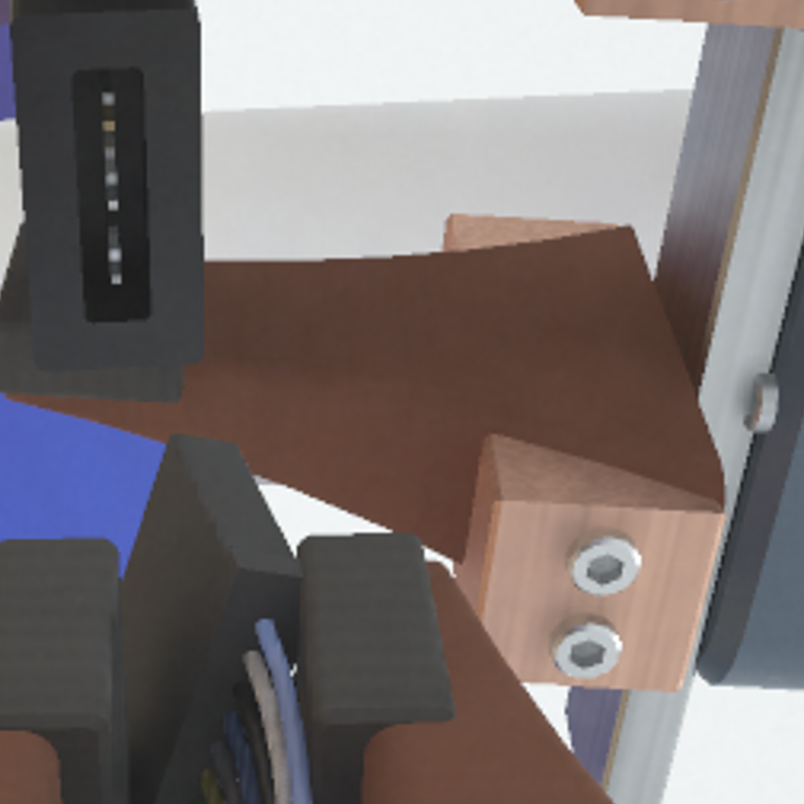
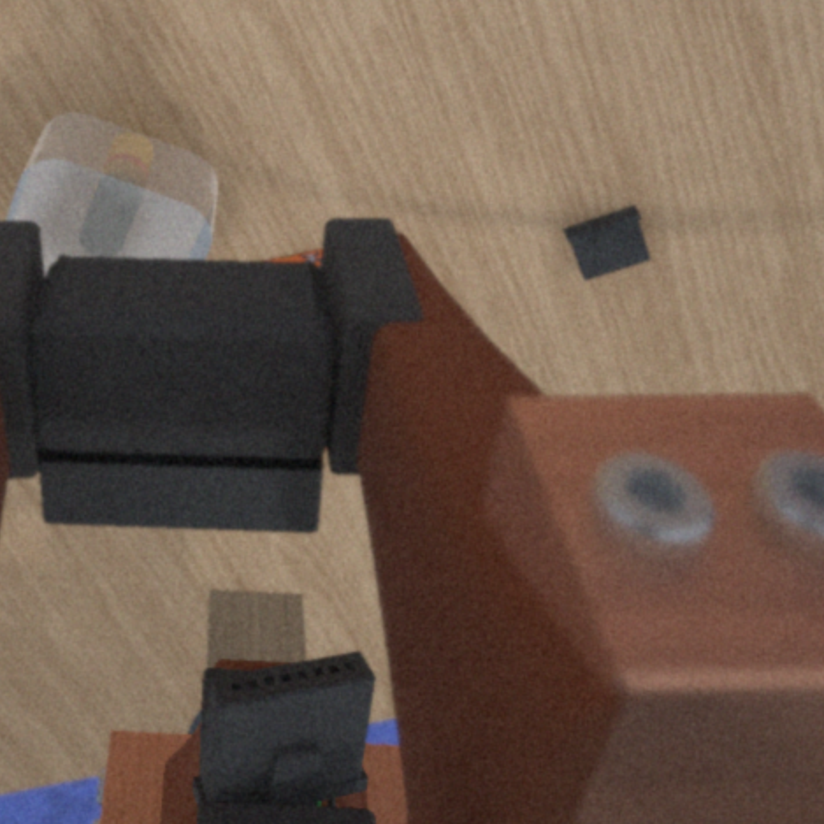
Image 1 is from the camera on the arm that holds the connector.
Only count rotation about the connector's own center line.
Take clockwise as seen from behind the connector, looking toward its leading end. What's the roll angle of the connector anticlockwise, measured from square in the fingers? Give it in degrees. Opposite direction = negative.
-18.5
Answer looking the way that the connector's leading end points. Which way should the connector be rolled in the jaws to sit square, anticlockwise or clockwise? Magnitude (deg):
anticlockwise, 18.5°
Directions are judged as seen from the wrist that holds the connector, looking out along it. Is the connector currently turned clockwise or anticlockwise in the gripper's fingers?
clockwise
